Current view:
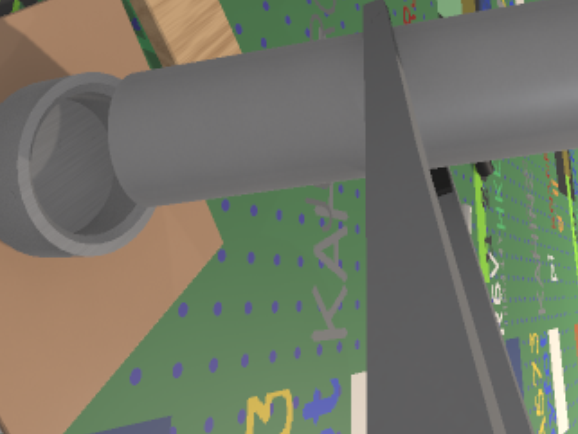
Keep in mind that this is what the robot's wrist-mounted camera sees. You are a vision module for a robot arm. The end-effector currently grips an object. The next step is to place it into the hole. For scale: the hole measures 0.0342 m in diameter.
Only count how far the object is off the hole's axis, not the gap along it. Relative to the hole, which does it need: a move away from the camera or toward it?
toward

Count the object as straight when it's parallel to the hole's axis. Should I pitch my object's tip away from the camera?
Yes.

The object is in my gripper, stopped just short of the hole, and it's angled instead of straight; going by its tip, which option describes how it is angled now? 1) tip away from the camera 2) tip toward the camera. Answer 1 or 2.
2

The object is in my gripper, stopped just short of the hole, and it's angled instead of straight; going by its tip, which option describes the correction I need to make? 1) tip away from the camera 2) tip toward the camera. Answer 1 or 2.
1

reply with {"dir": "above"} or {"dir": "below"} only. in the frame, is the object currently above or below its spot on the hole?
{"dir": "above"}

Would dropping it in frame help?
Yes

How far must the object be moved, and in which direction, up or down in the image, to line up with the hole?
4 mm down
